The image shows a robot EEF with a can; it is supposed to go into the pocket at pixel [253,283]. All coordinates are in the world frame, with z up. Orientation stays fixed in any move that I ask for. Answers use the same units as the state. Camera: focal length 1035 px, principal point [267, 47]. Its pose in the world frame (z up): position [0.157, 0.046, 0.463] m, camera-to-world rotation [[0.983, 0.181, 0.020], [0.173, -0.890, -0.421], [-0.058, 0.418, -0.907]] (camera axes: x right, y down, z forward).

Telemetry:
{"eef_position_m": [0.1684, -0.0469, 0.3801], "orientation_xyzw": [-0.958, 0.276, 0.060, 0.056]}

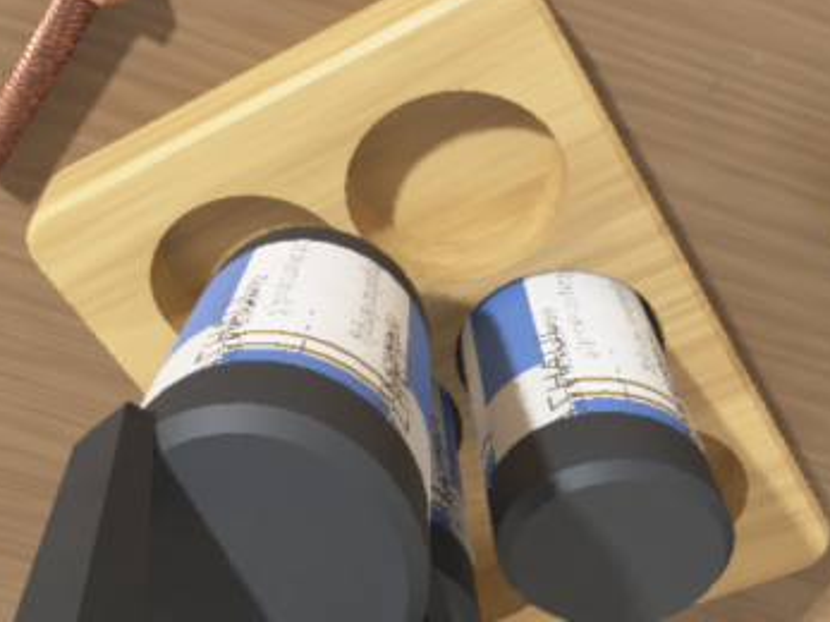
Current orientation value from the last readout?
[-0.958, 0.276, 0.060, 0.056]

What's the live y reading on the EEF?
-0.0469

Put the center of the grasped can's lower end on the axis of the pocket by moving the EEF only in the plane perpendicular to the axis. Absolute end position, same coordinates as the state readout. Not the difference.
[0.1596, -0.0630, 0.3801]
